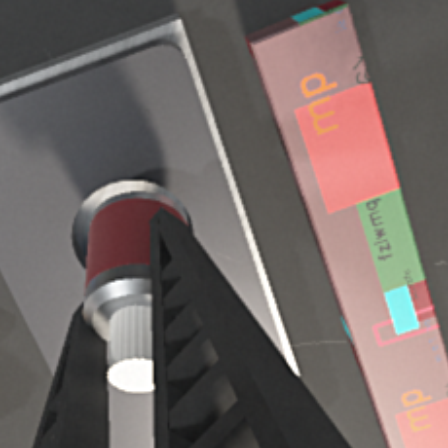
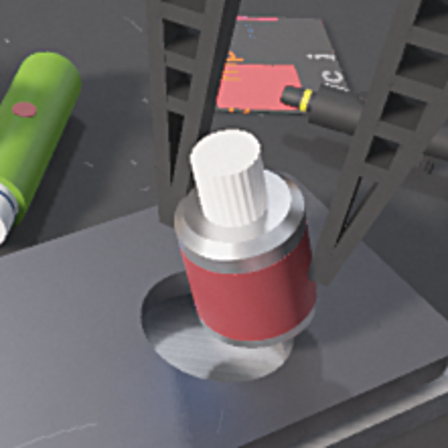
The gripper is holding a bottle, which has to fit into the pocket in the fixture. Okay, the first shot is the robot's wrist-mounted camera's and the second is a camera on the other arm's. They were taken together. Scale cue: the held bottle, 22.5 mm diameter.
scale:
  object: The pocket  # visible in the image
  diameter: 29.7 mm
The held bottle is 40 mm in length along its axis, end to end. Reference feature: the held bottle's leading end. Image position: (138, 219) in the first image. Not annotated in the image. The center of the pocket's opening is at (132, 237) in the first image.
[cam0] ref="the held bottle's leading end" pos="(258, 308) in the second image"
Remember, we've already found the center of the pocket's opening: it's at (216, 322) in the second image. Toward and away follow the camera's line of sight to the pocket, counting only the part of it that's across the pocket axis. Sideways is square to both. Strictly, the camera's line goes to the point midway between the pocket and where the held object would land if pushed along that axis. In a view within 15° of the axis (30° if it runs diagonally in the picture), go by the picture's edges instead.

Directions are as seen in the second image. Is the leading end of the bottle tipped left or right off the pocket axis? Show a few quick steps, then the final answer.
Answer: Leading end at (258, 308)
30 mm back along its center line: (234, 196)
If it were straight, that would be at (295, 189)
The difference has a component of 56.2 px left
At about 5.94 px/mm, that's 56.2 / 5.94 = 9.5 mm
Its rear end leans asin(9.5 / 30) = 18° that way, so its leading end points right
Answer: right
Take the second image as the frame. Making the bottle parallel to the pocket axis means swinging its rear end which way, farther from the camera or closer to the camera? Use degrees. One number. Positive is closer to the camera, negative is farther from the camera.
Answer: -8
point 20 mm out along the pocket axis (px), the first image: (134, 280)
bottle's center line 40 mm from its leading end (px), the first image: (138, 374)
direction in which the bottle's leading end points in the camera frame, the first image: [0.03, -0.67, 0.74]
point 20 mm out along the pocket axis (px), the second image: (236, 248)
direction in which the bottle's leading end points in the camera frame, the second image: [0.30, 0.67, 0.68]
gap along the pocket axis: 4.9 mm
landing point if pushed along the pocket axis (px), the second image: (253, 325)
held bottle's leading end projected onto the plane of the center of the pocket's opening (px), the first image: (138, 210)
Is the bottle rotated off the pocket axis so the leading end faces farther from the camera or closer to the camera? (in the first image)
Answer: closer
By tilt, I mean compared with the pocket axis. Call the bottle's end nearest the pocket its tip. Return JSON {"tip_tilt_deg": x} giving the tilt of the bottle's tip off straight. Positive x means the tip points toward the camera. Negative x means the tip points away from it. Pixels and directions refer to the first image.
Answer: {"tip_tilt_deg": 20}
